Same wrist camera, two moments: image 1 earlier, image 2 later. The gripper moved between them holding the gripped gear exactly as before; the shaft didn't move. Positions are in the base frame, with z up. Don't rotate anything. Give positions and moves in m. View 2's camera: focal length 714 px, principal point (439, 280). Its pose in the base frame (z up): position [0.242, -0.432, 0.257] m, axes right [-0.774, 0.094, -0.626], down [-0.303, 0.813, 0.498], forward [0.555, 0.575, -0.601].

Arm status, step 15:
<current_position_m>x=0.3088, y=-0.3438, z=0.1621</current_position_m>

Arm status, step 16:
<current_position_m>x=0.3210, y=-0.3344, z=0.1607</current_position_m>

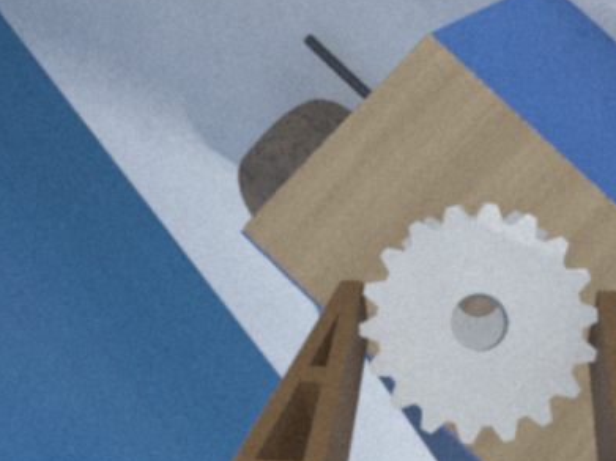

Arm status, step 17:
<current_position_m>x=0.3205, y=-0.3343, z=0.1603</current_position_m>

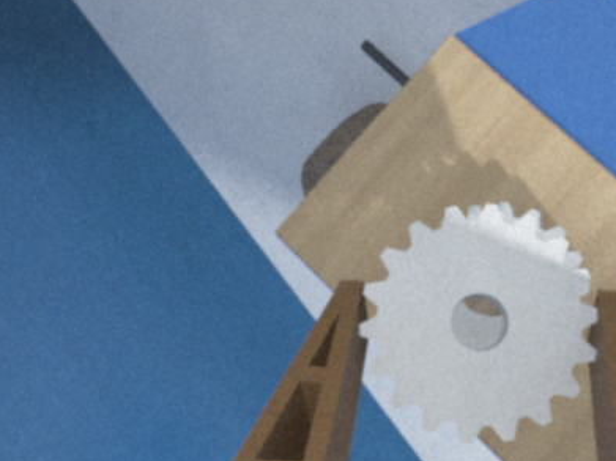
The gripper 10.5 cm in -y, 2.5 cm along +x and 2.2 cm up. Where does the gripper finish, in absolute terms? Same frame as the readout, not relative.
x=0.3455, y=-0.4393, z=0.1823
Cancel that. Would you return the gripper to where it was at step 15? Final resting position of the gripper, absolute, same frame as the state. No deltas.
x=0.3088, y=-0.3438, z=0.1621
